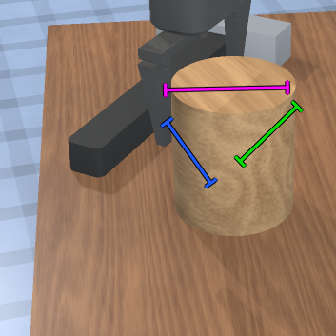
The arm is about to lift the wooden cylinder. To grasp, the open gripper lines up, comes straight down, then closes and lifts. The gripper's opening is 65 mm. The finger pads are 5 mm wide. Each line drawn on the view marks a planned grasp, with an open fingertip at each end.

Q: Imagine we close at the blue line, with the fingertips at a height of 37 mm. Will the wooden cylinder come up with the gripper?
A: No.
